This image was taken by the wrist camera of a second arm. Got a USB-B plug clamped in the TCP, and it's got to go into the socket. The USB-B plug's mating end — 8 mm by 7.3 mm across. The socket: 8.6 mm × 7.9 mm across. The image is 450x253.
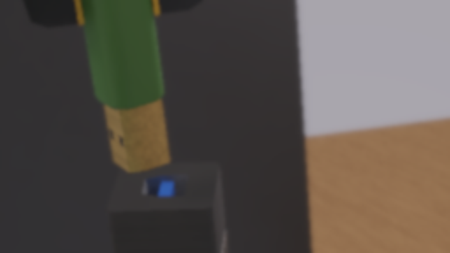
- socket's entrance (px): [165, 185]
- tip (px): [140, 161]
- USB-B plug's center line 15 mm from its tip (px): [127, 79]
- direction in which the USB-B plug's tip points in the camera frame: [0.02, 0.81, 0.59]
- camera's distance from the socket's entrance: 19.3 cm
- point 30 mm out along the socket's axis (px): [144, 22]
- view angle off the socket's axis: 65°
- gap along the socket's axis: 7.6 mm
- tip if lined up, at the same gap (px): [160, 147]
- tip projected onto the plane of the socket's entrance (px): [145, 200]
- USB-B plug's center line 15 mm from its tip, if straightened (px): [128, 78]
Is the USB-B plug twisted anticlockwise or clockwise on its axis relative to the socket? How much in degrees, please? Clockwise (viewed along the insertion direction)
36° anticlockwise
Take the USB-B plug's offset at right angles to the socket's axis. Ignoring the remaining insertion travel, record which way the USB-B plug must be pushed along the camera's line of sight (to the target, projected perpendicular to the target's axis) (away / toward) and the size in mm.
Away, 5.4 mm
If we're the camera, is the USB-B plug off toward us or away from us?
toward us
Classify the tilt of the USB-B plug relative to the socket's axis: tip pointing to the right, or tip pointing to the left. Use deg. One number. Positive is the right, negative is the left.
1
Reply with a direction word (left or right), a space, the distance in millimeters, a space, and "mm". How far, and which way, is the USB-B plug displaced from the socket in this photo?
left 3.8 mm
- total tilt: 2°
